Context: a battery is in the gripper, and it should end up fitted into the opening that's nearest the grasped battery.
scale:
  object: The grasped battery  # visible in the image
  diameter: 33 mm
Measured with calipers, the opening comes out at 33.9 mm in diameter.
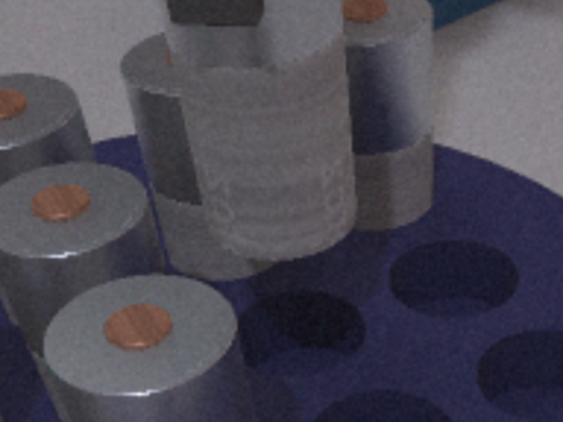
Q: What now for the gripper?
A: It's lined up and straight, so push it straight in.
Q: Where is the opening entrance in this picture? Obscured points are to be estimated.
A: (297, 332)
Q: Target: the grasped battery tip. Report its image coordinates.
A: (282, 217)
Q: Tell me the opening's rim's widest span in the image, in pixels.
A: 137 px
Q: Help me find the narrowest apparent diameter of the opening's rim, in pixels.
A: 85 px
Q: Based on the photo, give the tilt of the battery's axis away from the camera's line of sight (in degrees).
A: 60.6 degrees
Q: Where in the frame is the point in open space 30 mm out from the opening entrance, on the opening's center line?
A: (280, 212)
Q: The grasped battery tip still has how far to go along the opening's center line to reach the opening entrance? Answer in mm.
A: 29.0 mm
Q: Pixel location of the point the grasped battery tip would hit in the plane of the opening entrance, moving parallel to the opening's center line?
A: (298, 333)
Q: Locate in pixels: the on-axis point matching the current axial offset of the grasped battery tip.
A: (281, 216)
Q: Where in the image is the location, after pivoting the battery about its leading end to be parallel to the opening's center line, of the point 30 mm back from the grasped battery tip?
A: (260, 63)
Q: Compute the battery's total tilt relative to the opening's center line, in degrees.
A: 0.1 degrees
